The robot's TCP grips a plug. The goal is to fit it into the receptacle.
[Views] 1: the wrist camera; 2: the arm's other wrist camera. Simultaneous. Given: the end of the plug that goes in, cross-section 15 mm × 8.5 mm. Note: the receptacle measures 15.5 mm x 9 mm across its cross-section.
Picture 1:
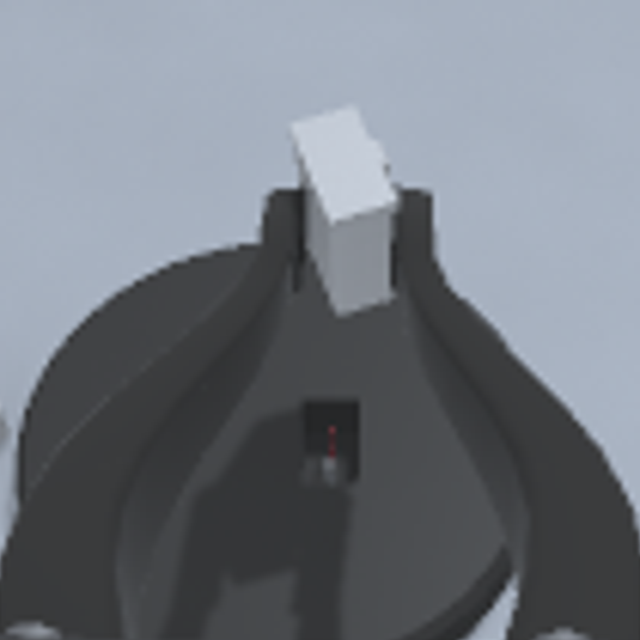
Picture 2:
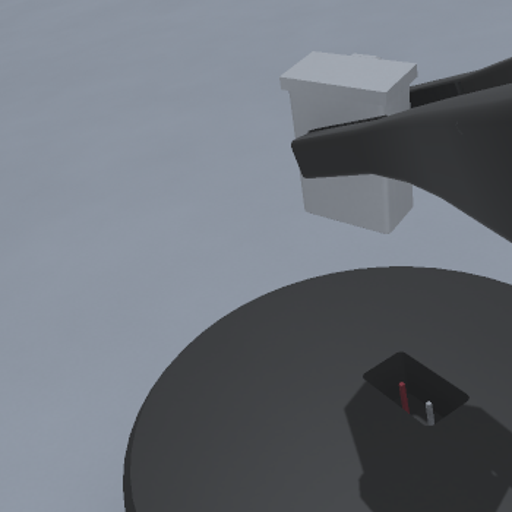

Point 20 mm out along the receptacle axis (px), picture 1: (323, 362)

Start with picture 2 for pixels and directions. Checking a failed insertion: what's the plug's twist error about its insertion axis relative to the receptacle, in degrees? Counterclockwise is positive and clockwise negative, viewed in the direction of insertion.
21°

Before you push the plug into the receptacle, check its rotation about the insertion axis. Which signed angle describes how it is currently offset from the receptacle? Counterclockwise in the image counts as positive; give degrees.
+21°

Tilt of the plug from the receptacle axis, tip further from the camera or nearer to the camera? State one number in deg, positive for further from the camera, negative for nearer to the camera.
6

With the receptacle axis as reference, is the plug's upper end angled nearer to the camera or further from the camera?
Nearer
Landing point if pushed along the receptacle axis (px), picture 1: (353, 378)

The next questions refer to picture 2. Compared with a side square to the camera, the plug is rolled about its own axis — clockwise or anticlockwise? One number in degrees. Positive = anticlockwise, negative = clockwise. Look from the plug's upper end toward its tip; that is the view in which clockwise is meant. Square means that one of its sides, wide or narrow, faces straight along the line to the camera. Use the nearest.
-32
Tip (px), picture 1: (348, 265)
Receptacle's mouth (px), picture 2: (413, 386)

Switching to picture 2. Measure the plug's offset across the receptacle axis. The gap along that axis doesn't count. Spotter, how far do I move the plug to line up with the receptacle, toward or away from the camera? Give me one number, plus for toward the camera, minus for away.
+11 mm

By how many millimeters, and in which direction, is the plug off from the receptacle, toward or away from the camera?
11 mm away from the camera
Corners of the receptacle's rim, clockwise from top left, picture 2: (360, 376), (401, 349), (472, 397), (428, 428)
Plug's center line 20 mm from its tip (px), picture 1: (343, 179)
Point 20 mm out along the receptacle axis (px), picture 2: (398, 284)
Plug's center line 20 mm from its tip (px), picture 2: (348, 94)
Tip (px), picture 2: (358, 209)

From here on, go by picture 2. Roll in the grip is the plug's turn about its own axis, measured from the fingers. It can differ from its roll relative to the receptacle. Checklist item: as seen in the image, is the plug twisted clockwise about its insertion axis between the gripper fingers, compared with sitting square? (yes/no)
No

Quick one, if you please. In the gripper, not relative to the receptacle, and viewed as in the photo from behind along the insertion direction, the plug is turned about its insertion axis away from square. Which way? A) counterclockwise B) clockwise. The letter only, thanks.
A
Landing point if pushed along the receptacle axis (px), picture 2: (380, 342)
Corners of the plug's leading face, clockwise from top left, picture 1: (302, 233), (359, 216), (395, 299), (337, 317)
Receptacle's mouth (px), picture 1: (329, 440)
